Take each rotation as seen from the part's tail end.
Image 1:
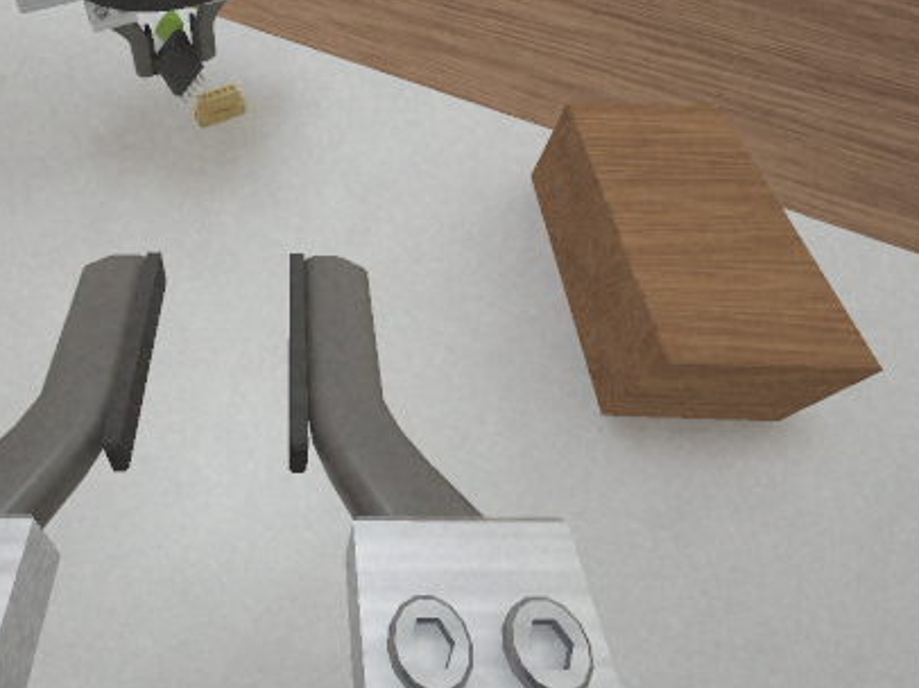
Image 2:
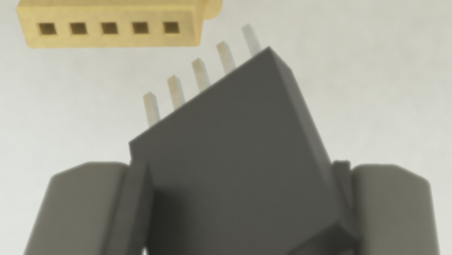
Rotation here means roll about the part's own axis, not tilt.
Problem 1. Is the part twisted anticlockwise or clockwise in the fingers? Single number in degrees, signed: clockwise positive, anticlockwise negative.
-31.2
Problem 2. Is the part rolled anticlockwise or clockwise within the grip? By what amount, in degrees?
31.2 deg anticlockwise
